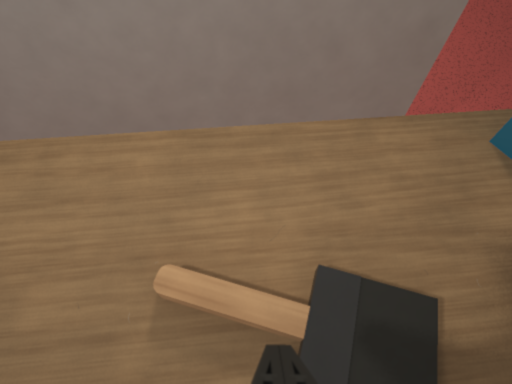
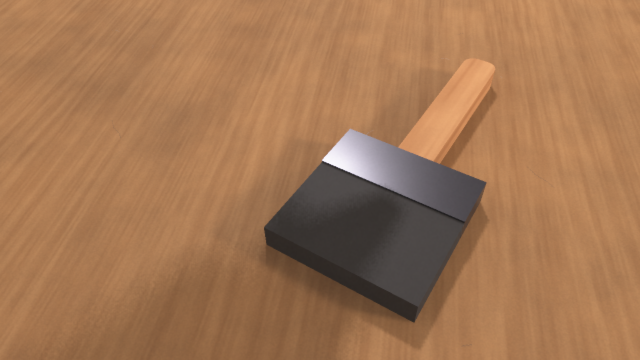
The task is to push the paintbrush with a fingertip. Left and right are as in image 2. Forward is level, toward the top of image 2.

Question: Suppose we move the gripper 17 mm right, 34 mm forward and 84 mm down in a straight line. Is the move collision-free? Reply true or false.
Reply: false
